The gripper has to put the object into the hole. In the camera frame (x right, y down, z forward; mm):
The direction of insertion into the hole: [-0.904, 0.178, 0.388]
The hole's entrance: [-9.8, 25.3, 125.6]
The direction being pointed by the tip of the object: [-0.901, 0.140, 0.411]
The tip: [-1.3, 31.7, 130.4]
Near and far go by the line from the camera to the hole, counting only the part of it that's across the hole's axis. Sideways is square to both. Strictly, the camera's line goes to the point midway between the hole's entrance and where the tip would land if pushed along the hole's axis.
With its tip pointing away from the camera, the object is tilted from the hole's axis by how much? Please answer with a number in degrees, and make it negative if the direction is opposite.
+1
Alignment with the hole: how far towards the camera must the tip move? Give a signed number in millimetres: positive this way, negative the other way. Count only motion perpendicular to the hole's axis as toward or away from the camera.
+8.8
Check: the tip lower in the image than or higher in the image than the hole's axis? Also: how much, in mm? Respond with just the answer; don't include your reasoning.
6.0 mm lower
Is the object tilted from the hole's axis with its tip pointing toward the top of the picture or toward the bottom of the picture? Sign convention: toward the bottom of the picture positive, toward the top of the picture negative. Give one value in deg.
-2
